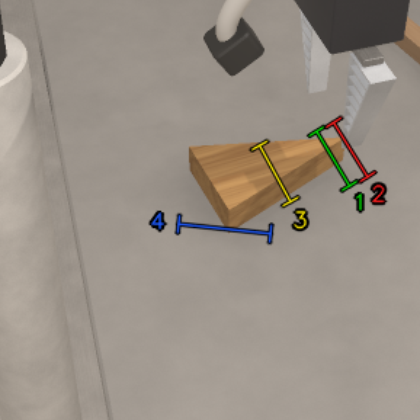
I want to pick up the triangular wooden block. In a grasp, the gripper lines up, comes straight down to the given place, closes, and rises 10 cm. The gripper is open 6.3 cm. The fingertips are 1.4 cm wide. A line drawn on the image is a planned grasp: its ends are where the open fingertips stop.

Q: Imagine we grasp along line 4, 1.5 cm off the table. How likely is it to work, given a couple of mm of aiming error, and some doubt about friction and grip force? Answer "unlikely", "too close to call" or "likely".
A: unlikely
